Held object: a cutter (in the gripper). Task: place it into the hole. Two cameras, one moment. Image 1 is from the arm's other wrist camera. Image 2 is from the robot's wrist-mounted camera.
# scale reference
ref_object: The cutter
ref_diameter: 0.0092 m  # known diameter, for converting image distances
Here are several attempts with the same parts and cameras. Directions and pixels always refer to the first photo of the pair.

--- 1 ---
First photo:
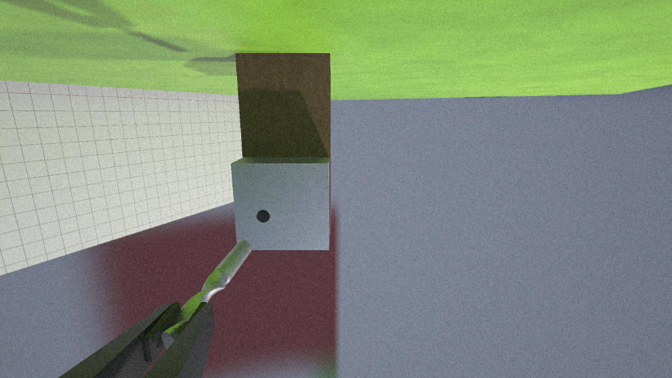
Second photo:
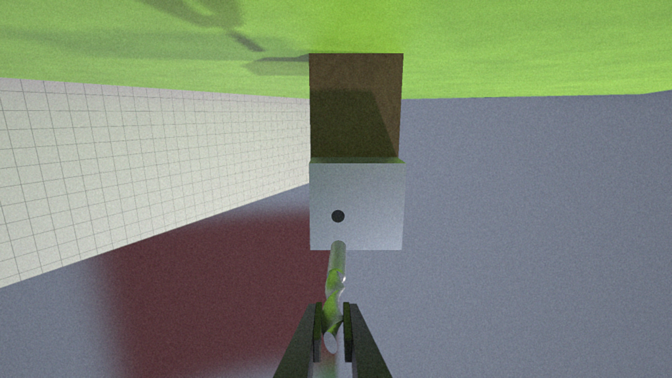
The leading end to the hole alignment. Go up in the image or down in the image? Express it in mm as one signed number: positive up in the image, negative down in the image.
2.4
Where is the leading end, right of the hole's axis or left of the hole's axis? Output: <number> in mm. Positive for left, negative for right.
0.5

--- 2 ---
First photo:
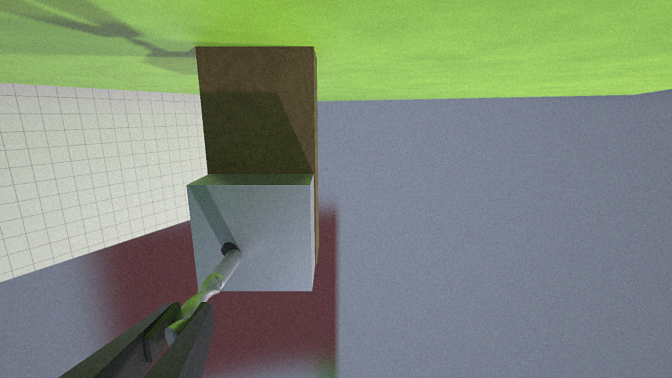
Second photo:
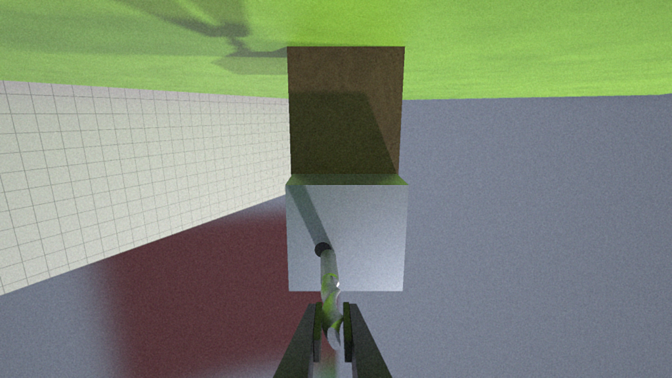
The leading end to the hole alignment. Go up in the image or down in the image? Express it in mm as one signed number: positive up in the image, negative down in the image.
3.8
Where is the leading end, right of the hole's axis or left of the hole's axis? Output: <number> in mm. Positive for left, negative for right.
-3.2

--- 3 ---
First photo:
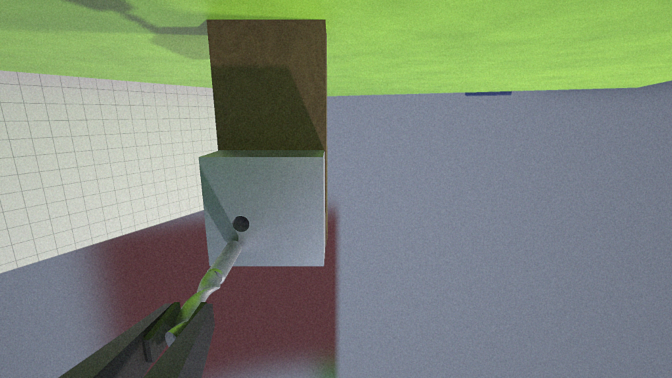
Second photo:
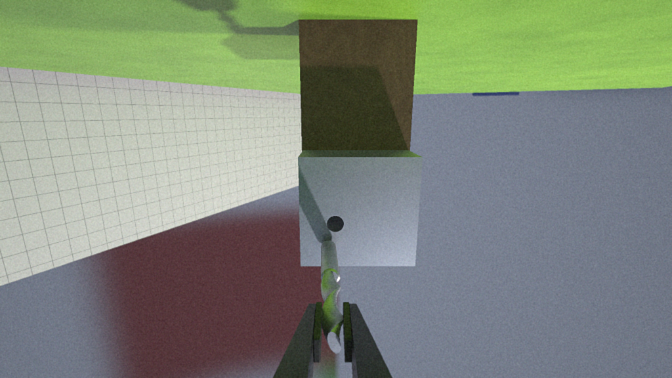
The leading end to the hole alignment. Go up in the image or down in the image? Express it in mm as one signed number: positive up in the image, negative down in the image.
13.6
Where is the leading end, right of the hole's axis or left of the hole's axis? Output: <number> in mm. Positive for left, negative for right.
4.1

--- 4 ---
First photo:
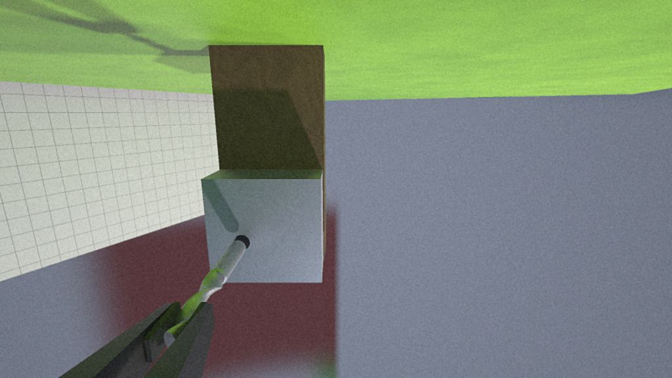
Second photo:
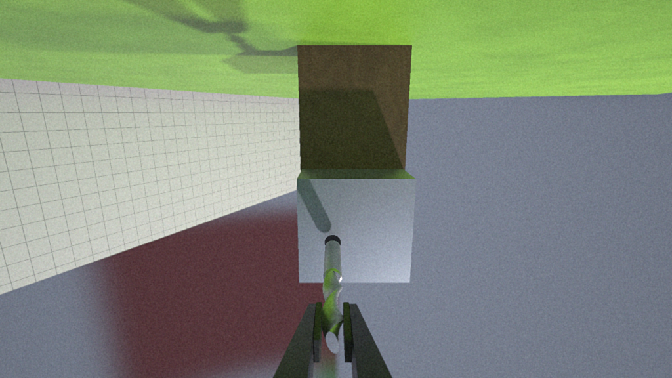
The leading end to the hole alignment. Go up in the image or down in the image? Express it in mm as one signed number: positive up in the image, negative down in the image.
0.0
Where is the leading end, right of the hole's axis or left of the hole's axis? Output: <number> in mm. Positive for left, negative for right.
0.0

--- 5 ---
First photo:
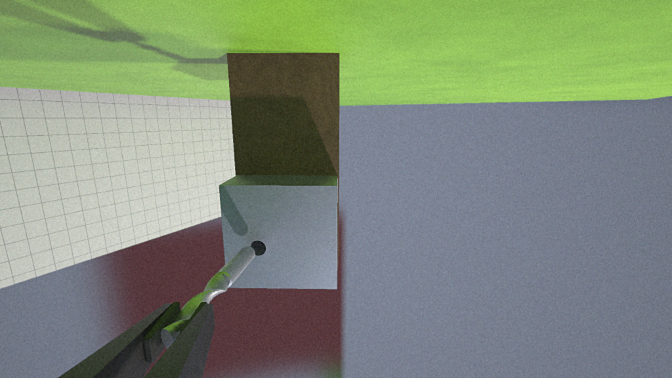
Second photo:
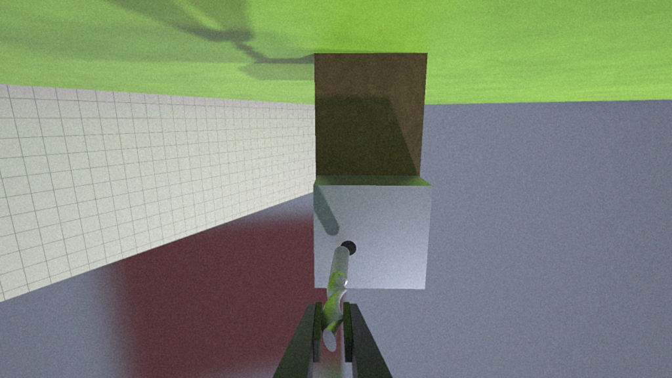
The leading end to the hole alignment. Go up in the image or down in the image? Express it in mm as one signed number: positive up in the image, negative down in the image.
-0.2
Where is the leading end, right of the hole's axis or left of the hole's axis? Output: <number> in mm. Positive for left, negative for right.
3.9
